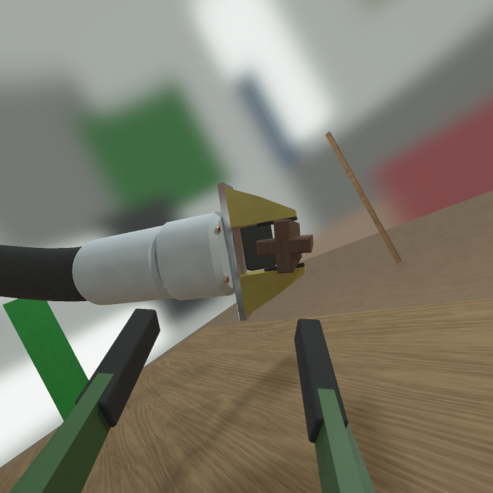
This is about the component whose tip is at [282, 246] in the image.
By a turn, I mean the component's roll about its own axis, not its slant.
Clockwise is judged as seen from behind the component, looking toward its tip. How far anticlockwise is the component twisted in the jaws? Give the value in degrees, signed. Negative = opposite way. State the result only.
4.7
